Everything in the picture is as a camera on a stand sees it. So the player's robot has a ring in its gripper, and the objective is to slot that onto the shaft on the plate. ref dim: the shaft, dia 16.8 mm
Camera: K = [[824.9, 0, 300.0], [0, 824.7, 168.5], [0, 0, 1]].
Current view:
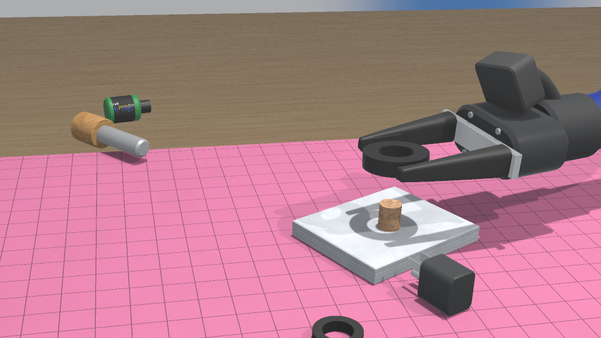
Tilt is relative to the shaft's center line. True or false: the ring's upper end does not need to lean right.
false
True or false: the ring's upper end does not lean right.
true
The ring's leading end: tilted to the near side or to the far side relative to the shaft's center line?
Near side
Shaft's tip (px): (390, 203)
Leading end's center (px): (395, 166)
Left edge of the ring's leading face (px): (362, 165)
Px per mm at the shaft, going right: 1.3
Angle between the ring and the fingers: 90 degrees
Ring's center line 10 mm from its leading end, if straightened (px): (396, 154)
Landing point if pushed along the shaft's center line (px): (392, 201)
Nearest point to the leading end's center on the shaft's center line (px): (393, 168)
